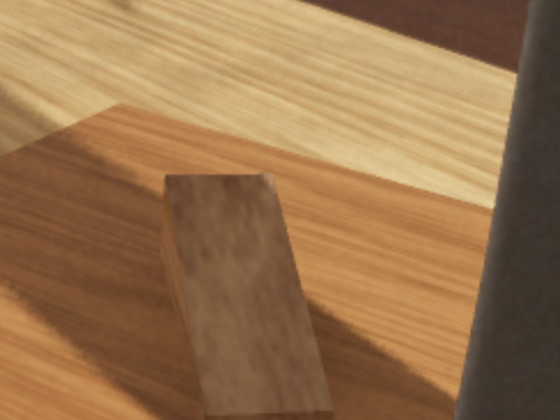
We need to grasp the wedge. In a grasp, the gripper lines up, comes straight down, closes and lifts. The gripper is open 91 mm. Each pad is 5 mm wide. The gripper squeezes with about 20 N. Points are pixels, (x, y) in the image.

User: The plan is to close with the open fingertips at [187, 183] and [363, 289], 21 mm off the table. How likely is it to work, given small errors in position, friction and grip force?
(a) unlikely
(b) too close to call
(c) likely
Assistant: a
